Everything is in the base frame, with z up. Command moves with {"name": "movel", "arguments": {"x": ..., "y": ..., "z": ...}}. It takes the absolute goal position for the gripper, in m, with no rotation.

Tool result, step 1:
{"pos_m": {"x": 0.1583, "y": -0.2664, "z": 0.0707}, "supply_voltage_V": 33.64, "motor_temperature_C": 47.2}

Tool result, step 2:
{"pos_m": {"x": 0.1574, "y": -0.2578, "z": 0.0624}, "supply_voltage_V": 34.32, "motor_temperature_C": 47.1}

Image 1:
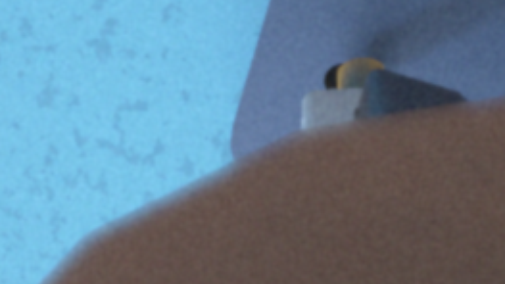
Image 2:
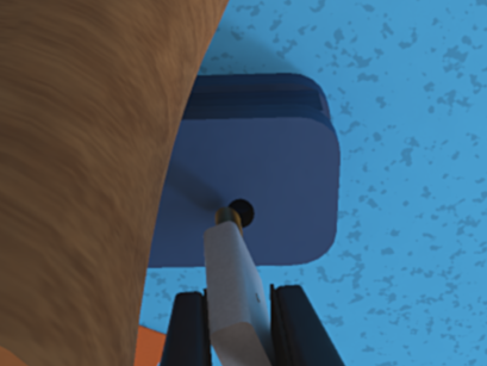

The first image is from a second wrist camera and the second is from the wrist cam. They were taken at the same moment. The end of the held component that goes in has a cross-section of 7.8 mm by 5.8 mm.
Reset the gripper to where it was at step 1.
{"name": "movel", "arguments": {"x": 0.1583, "y": -0.2664, "z": 0.0707}}
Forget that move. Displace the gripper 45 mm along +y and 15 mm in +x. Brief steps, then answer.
Now at {"x": 0.1574, "y": -0.2578, "z": 0.0624}
Move by {"x": 0.0150, "y": 0.0450, "z": 0.0000}
x: 0.1574 + 0.0150 = 0.1724
y: -0.2578 + 0.0450 = -0.2128
z: 0.0624 + 0.0000 = 0.0624
Answer: {"name": "movel", "arguments": {"x": 0.1724, "y": -0.2128, "z": 0.0624}}
